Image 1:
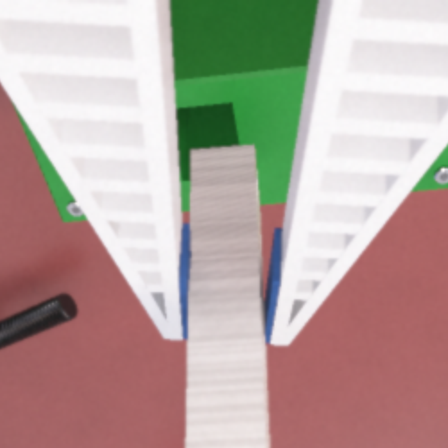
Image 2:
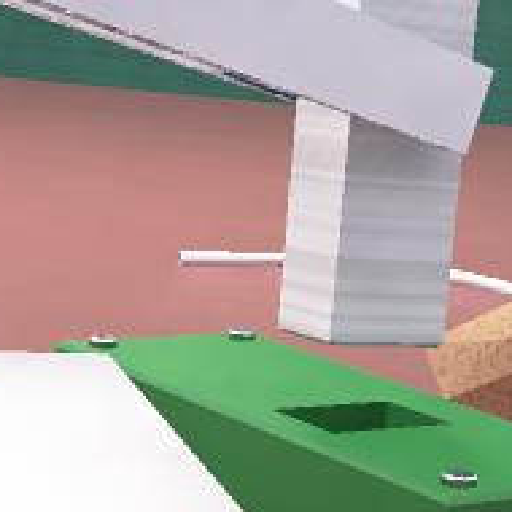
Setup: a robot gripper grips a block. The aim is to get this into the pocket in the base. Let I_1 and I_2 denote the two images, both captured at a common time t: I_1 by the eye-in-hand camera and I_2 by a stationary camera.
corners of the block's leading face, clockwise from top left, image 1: x=194, y=149, x=251, y=145, x=257, y=204, x=204, y=208
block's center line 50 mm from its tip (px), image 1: x=229, y=362
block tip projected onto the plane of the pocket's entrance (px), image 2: x=354, y=408
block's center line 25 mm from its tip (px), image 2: x=377, y=156
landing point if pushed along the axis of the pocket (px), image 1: x=228, y=149
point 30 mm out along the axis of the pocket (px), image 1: x=198, y=237
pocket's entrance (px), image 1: x=206, y=143
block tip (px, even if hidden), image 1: x=227, y=178
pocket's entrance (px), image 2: x=361, y=416
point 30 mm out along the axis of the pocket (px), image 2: x=378, y=196
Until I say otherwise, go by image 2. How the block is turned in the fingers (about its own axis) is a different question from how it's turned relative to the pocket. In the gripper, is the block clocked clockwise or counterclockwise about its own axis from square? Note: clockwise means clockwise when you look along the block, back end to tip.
counterclockwise
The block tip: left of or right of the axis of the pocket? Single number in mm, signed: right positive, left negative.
-1
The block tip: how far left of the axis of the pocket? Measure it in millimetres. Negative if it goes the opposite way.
1
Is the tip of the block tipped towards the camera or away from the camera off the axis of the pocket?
towards
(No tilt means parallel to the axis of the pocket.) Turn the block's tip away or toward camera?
away
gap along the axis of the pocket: 10 mm
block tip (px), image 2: x=359, y=339
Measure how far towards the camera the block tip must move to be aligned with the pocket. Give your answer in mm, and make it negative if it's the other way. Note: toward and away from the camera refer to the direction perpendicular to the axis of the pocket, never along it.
5
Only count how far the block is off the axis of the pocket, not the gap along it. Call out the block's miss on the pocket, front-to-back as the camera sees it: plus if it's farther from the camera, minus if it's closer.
+5 mm
